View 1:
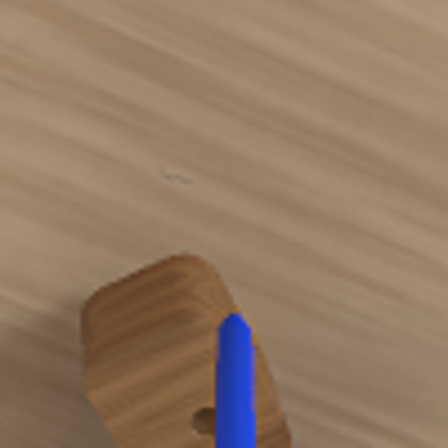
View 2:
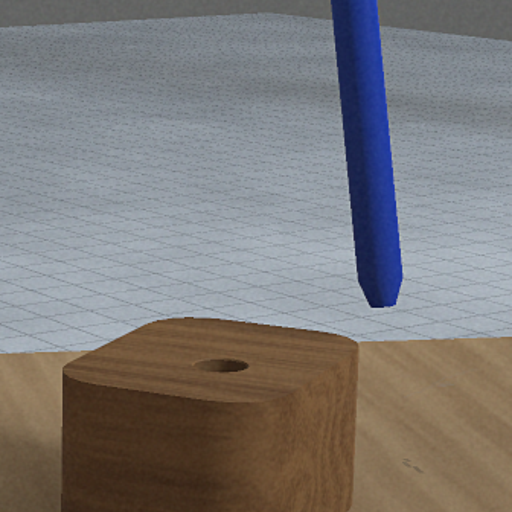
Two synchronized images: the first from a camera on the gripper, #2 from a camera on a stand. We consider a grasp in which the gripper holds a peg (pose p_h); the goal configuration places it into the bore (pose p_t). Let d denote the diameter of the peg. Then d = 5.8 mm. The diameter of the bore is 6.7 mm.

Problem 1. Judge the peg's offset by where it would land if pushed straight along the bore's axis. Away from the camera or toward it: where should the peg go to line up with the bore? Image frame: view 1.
Away from it

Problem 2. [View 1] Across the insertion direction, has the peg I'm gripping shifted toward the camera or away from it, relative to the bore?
It has shifted toward the camera.

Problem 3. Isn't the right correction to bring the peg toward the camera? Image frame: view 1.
No

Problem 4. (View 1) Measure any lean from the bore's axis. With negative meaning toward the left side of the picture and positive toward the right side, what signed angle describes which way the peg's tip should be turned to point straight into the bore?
-9°

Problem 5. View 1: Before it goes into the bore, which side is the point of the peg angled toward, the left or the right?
It's angled toward the right.

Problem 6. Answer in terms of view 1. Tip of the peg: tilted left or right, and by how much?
Right by 9°

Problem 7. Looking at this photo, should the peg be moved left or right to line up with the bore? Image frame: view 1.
It should be moved left.
